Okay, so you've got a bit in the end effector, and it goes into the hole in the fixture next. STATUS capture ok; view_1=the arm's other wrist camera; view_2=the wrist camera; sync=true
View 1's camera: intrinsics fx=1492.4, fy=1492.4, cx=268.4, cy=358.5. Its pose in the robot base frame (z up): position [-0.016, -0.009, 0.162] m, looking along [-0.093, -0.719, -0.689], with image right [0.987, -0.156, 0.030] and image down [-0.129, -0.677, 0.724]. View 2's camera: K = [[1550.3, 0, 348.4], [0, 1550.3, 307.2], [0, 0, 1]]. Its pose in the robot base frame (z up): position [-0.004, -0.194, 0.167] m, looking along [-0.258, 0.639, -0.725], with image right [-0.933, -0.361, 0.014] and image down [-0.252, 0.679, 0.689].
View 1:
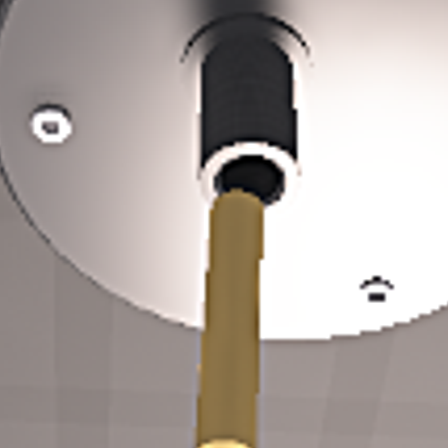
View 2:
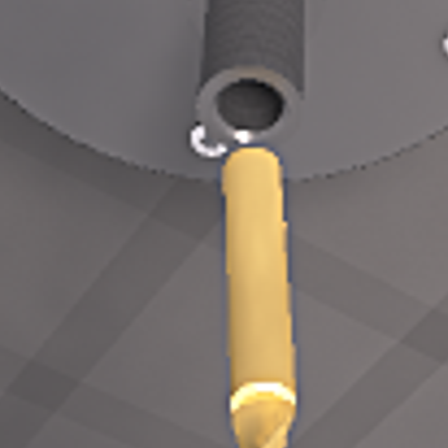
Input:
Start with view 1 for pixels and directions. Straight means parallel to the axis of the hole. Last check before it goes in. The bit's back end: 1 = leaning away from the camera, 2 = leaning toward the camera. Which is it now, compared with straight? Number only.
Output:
1
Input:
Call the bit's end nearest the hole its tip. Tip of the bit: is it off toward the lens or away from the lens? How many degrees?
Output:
Toward the lens, 2°
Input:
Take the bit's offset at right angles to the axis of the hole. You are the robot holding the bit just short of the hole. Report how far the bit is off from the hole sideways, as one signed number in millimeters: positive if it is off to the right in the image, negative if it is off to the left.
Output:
-1.4 mm
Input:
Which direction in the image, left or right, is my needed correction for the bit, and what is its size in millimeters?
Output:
Right, 1.4 mm
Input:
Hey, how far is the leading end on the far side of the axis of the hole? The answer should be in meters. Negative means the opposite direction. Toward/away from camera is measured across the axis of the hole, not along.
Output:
-0.0018
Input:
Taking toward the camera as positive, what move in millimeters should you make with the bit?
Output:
-1.8 mm
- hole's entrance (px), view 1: (250, 183)
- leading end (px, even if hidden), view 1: (237, 207)
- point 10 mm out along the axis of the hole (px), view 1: (252, 249)
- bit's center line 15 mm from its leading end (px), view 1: (232, 318)
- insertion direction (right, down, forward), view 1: [-0.03, -0.72, 0.69]
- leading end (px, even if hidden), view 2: (252, 166)
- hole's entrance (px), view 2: (250, 110)
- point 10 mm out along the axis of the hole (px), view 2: (246, 174)
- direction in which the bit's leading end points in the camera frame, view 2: [-0.07, -0.68, 0.73]
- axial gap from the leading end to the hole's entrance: 0.0059 m
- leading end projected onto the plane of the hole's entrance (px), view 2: (253, 129)
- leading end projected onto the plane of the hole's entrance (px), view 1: (236, 169)
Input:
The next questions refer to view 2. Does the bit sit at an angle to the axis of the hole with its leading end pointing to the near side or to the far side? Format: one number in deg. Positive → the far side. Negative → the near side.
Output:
+1
